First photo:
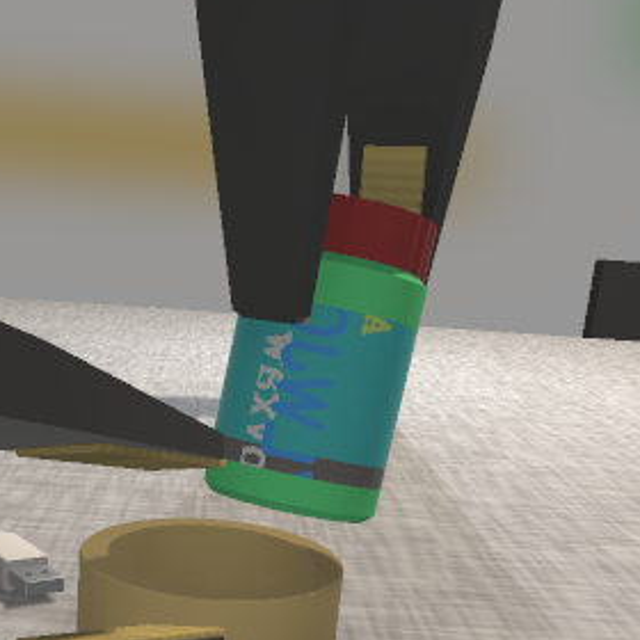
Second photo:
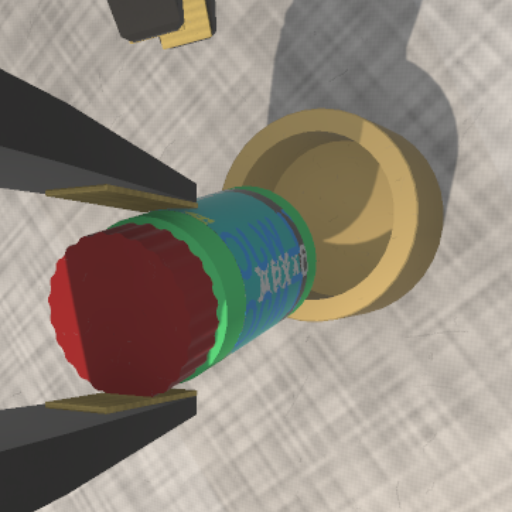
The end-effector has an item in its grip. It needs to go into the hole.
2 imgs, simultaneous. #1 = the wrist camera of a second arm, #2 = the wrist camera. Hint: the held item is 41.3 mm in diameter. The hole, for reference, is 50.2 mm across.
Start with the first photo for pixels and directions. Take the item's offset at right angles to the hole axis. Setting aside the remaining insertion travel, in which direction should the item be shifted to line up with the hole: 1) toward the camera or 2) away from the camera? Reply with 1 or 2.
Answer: 1
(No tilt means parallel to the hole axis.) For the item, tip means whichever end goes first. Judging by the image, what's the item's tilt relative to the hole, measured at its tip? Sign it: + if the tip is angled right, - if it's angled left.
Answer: -7°
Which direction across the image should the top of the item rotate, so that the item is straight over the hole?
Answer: Left
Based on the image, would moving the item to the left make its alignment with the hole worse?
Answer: No
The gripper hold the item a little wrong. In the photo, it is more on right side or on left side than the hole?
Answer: Right side
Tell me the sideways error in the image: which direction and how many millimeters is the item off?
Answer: Right, 16.9 mm
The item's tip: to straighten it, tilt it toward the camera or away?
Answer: Away, by 9°.
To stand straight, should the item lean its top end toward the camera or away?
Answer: toward
